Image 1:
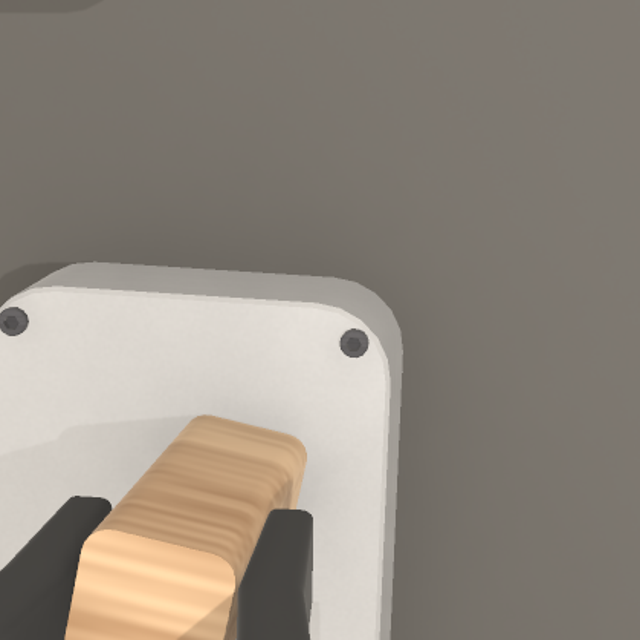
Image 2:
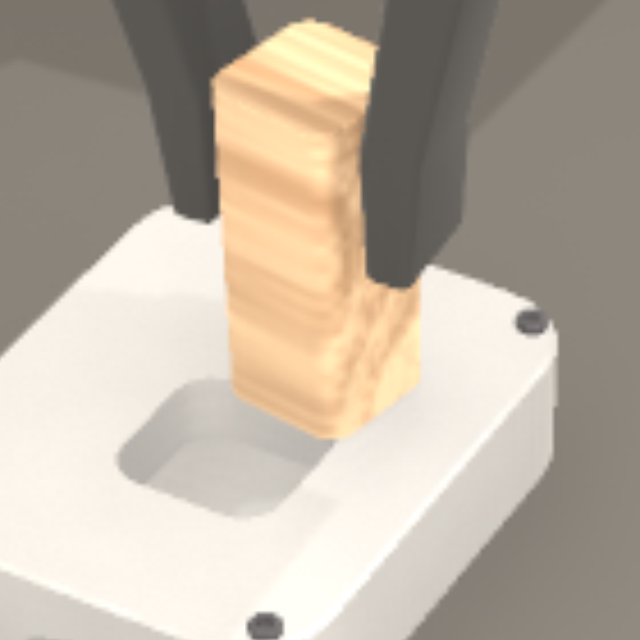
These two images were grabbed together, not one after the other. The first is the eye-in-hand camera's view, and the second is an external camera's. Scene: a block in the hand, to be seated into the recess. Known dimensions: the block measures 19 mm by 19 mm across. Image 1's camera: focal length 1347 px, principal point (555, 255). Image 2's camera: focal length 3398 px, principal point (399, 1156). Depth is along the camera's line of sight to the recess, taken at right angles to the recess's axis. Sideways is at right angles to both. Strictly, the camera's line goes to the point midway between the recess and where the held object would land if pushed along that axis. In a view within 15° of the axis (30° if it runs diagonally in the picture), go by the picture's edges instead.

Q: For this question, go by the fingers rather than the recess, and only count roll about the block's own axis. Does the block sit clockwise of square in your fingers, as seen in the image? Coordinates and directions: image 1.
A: Yes

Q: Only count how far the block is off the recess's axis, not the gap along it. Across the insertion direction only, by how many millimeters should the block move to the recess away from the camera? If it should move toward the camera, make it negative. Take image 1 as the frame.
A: +17.0 mm

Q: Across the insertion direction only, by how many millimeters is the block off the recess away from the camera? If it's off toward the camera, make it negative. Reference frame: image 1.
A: -17.0 mm

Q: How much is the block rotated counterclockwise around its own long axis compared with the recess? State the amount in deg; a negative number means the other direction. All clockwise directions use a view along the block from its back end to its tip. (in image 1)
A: -10

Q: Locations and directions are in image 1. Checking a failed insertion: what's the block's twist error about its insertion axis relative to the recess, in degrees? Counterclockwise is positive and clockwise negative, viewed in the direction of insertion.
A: -10°

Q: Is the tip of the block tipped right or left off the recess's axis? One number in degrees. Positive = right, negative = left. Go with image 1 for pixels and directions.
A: 1
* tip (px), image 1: (238, 482)
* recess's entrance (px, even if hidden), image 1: (208, 582)
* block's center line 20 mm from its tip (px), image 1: (201, 535)
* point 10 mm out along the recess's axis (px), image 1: (191, 612)
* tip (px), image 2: (326, 380)
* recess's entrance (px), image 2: (227, 446)
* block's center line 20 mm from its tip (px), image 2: (321, 245)
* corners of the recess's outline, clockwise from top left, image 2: (196, 368), (353, 424), (259, 528), (99, 469)
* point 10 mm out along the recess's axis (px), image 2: (224, 380)
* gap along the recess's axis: 0.4 mm
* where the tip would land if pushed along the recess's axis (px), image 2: (326, 383)
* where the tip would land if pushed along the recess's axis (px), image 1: (238, 481)

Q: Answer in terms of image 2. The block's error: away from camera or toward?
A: Away from the camera.
